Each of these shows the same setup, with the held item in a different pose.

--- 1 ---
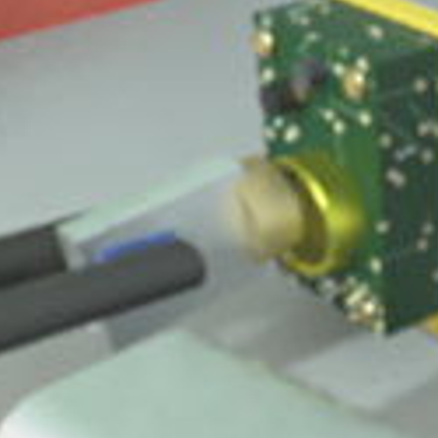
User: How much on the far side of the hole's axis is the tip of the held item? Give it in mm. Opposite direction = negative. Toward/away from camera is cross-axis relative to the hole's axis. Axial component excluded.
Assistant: 1

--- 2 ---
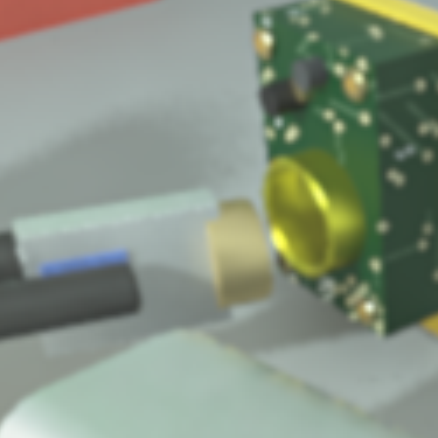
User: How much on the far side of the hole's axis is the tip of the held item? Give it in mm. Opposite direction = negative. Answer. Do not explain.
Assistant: -5

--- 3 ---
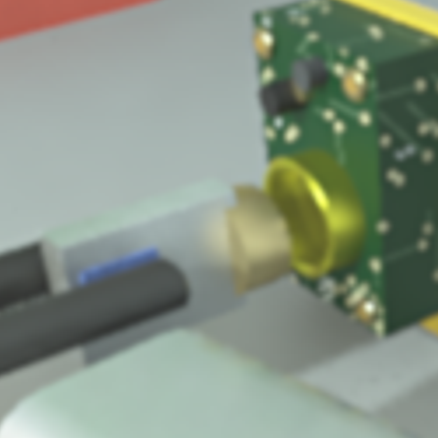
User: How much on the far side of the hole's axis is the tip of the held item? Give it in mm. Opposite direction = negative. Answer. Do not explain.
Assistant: 0

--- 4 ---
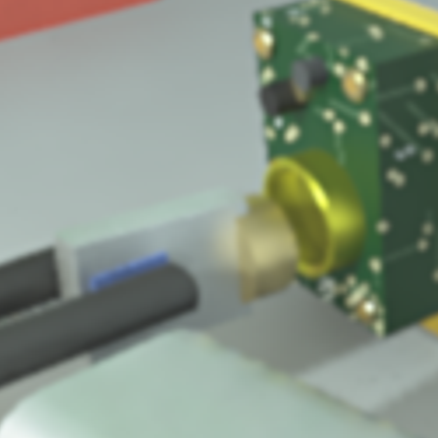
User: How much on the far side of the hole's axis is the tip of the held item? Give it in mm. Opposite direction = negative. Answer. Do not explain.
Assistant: 2

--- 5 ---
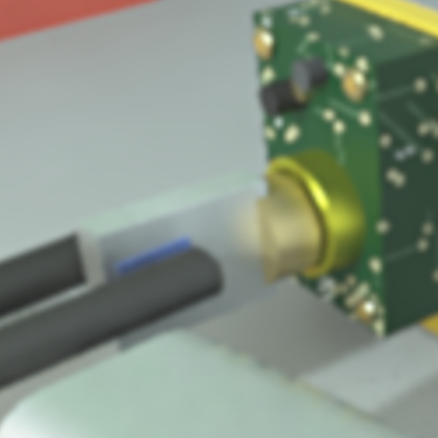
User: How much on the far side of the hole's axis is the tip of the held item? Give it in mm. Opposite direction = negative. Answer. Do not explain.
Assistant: 0

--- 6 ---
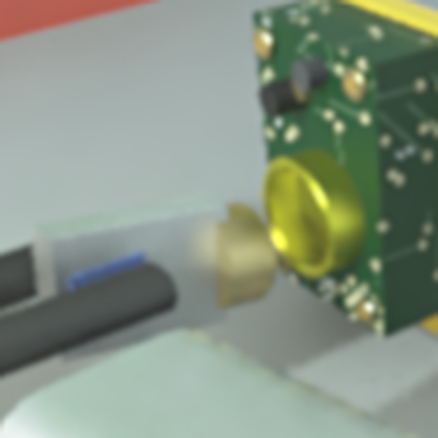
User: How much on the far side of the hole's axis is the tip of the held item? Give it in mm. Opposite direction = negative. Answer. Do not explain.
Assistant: 6

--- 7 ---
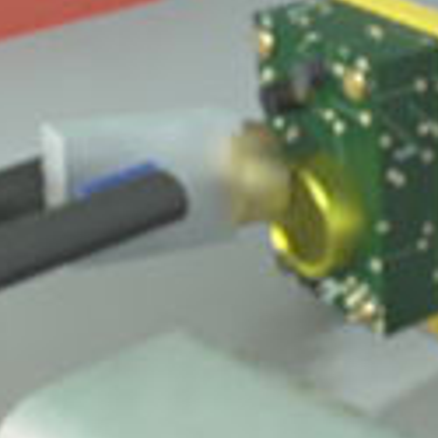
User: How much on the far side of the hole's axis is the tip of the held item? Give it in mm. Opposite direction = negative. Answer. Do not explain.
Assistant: 0

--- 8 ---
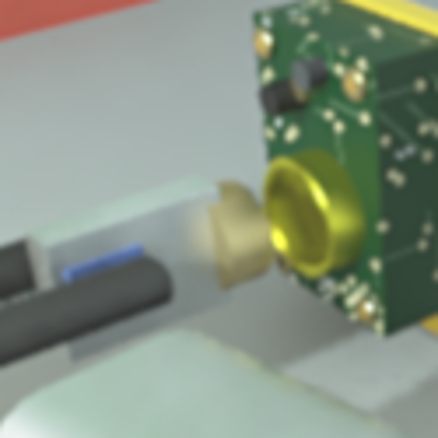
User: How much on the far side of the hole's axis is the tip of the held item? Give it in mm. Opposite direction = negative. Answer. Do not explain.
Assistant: 5
